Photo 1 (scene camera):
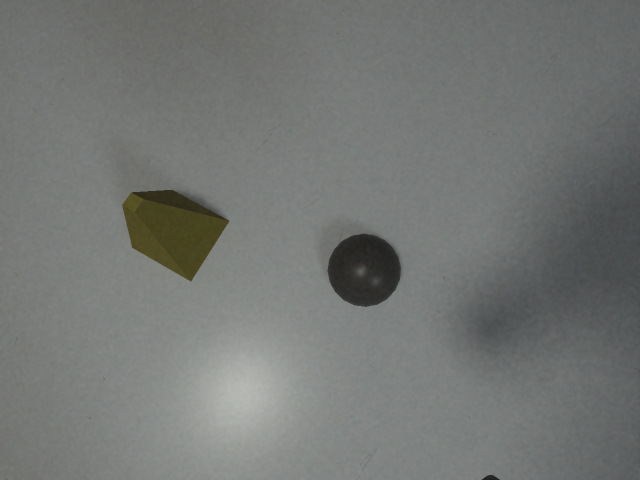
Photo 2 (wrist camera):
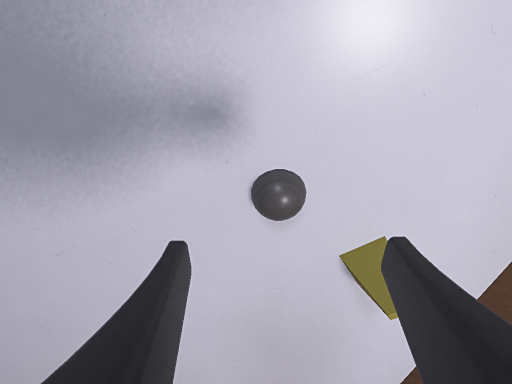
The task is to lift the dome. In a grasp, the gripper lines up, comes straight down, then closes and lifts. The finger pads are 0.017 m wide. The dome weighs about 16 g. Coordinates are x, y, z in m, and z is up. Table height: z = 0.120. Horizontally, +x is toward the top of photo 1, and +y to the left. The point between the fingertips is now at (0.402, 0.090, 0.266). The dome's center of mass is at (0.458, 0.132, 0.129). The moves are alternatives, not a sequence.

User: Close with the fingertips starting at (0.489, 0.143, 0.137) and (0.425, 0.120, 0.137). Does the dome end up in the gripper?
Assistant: No.

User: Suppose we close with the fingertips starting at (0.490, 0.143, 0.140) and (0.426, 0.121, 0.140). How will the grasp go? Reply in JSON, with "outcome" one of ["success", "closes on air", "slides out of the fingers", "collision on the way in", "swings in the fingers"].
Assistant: {"outcome": "slides out of the fingers"}

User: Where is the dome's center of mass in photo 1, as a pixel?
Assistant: (365, 267)
